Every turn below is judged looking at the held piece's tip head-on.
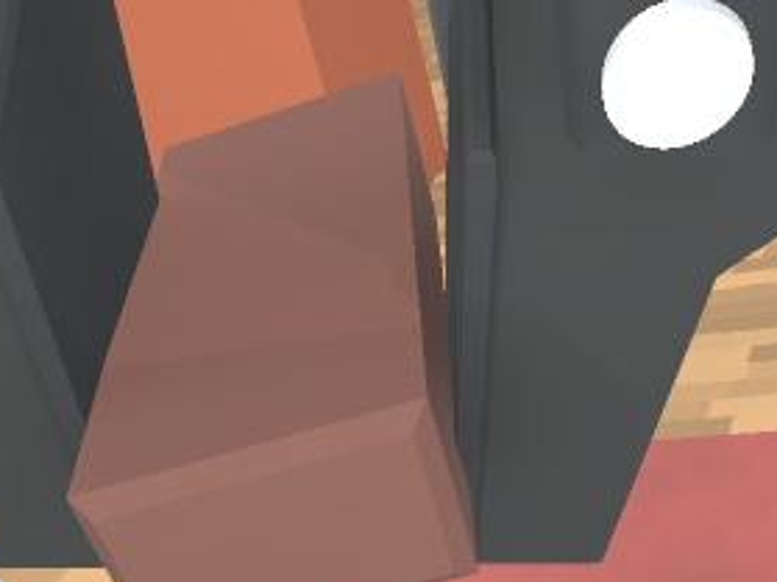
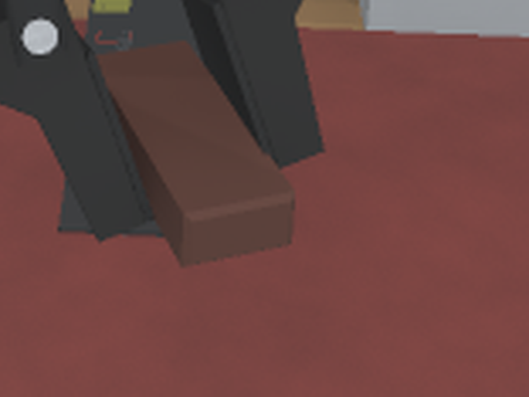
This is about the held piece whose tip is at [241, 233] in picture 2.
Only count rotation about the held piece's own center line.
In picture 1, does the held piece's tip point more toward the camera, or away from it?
away
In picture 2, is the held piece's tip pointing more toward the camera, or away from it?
toward
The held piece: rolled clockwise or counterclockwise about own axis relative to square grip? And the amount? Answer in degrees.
clockwise, 15°
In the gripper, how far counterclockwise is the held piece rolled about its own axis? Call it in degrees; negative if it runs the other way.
-15
